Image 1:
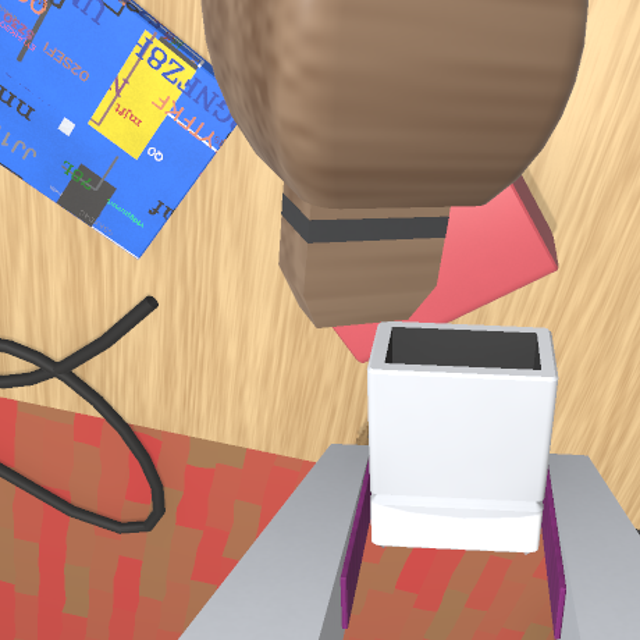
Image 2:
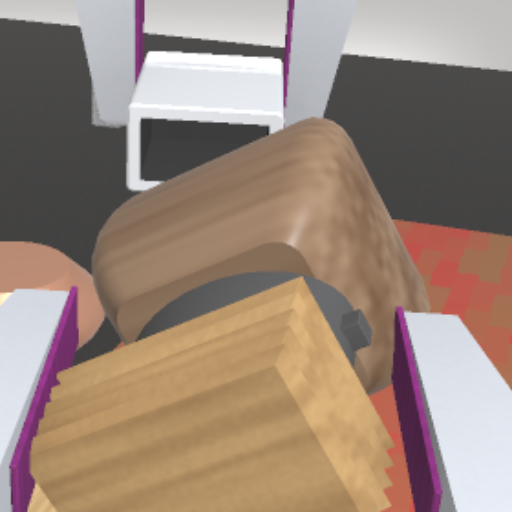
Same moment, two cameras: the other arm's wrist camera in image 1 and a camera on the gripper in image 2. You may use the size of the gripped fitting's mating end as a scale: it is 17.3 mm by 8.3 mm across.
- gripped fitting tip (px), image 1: (354, 313)
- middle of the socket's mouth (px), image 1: (463, 347)
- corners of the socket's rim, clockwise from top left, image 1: (392, 326), (537, 332), (541, 370), (384, 363)
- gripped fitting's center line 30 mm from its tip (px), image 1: (384, 57)
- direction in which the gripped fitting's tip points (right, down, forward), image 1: [-0.17, 0.83, 0.54]
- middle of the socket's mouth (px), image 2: (203, 153)
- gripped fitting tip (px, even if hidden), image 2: (297, 174)
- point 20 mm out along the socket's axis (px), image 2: (195, 209)
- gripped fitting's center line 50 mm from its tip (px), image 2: (239, 353)
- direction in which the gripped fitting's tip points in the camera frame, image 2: [0.17, -0.43, 0.89]
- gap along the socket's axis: 3.7 mm
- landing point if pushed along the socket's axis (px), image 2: (296, 164)
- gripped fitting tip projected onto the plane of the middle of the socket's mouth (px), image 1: (355, 339)
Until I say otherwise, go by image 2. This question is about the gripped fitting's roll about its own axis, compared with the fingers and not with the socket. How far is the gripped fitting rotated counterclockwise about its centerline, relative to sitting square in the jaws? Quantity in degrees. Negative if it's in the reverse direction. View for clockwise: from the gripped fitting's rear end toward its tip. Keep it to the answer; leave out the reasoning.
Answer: 31
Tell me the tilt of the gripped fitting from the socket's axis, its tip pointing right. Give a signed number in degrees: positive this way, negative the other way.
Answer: 8
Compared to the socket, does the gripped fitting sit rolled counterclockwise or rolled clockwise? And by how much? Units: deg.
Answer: counterclockwise, 31 degrees
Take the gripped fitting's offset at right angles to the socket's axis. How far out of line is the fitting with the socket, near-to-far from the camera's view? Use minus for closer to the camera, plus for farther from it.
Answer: +1.1 mm
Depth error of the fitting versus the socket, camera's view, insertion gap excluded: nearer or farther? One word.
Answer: farther
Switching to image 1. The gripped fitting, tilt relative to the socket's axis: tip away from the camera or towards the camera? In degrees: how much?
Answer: away, 1 degree
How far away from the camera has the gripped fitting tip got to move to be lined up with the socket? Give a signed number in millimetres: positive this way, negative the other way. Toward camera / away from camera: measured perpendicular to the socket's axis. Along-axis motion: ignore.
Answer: -2.0
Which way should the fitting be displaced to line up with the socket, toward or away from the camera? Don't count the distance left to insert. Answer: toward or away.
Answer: toward
